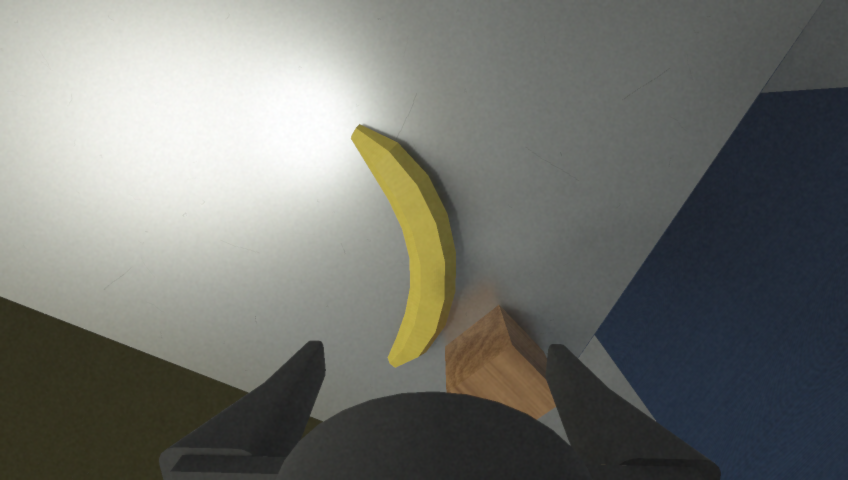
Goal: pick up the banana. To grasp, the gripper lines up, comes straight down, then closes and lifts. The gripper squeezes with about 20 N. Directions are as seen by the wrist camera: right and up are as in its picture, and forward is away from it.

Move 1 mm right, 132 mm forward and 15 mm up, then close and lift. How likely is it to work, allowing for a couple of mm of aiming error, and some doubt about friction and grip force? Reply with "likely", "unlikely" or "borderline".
likely

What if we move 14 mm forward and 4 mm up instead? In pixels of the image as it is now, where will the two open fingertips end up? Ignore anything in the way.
(332, 339) and (536, 342)

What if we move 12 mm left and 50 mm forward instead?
(325, 330) and (494, 332)

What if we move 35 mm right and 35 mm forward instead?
(412, 337) and (596, 339)

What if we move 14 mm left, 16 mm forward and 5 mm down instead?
(302, 357) and (504, 360)

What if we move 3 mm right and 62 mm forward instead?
(357, 325) and (517, 327)

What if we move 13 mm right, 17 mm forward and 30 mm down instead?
(361, 411) and (562, 415)

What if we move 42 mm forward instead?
(345, 333) and (521, 336)

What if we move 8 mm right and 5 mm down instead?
(344, 370) and (566, 374)
